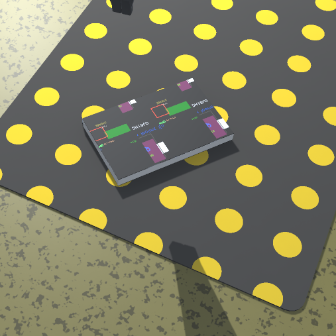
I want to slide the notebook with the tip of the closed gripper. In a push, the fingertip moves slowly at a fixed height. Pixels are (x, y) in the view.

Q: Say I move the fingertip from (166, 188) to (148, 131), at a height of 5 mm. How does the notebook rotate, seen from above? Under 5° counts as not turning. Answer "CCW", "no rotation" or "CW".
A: CW
